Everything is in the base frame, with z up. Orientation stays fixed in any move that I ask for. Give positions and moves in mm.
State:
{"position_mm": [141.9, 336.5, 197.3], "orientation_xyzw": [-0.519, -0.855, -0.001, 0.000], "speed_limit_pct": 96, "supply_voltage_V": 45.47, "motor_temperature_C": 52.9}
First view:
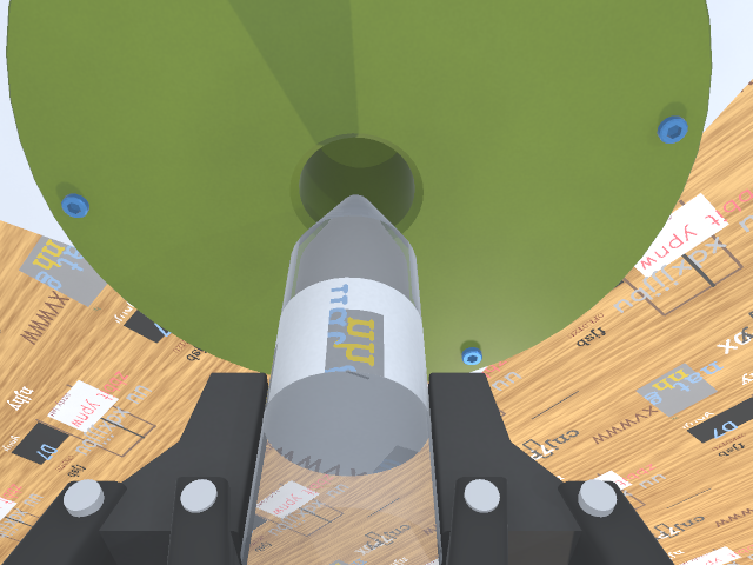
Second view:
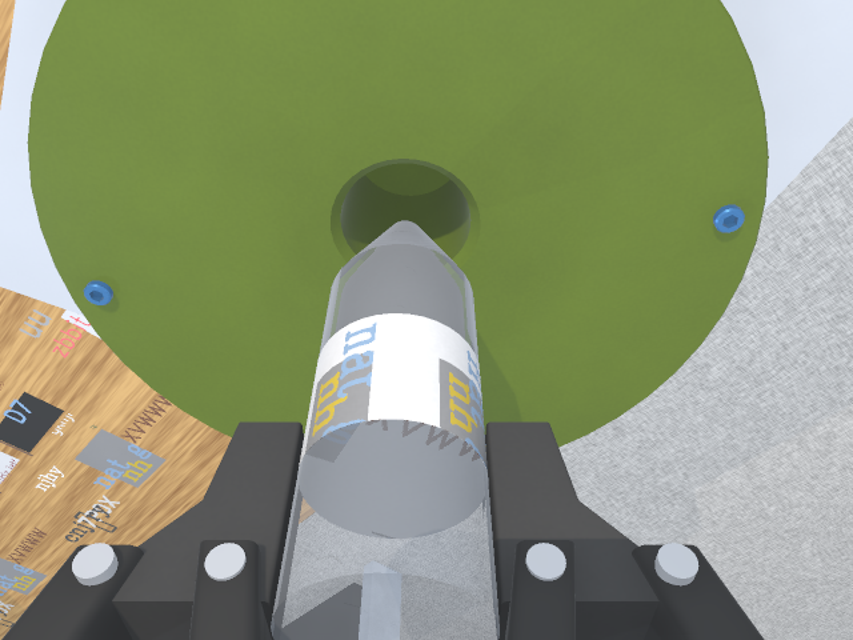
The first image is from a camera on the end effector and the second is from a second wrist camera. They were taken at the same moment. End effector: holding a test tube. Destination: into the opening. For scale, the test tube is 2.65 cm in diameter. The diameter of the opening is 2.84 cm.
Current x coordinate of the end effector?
141.9 mm

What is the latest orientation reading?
[-0.519, -0.855, -0.001, 0.000]

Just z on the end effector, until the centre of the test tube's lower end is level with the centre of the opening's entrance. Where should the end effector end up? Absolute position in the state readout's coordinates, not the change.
[141.9, 336.5, 193.3]
